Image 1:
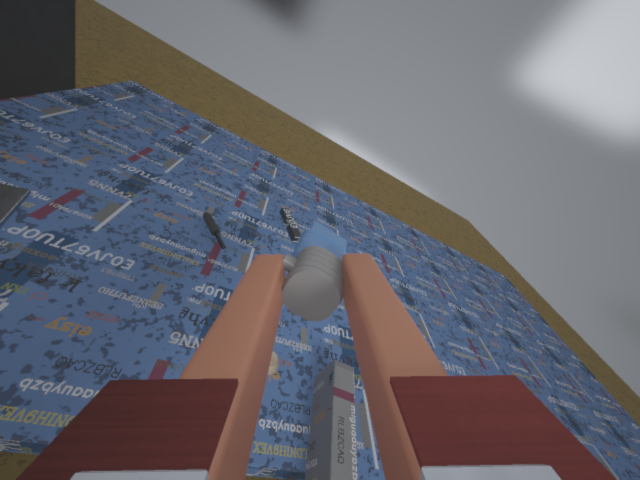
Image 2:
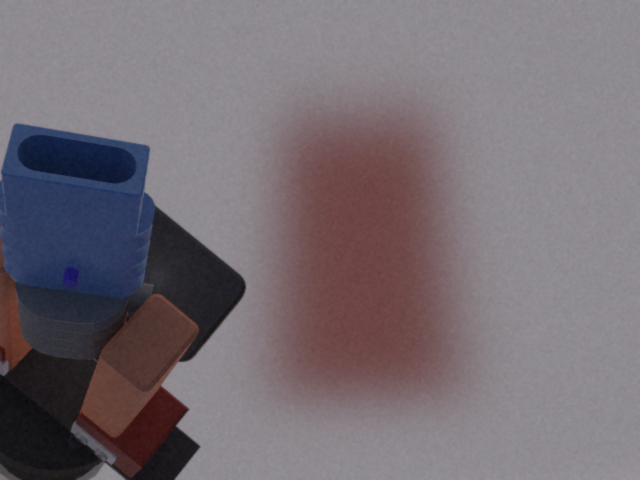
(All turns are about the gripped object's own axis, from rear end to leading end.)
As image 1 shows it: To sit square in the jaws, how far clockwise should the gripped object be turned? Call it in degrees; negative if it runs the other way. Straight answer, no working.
-31
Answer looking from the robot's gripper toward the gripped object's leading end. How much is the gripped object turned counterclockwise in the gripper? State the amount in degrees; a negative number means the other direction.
-31
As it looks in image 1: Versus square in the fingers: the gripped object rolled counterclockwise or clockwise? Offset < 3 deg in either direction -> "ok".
clockwise
